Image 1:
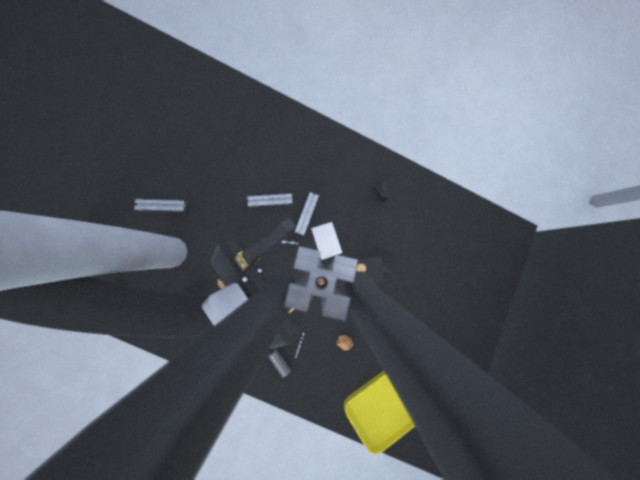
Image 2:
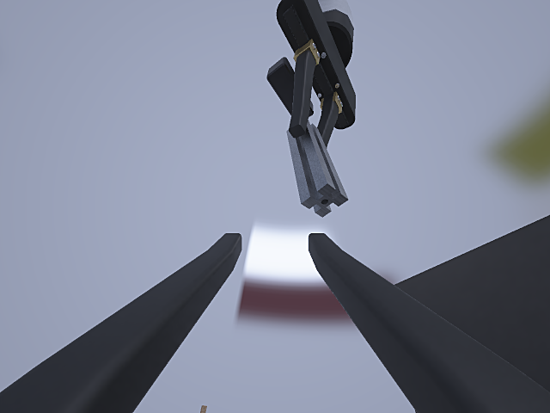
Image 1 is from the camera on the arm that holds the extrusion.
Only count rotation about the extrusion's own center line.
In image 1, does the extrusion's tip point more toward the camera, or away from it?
away
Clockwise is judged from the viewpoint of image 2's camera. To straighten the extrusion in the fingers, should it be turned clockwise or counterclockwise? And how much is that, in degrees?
clockwise, 13°
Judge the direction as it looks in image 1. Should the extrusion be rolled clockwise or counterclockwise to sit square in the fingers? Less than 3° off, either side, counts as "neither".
counterclockwise
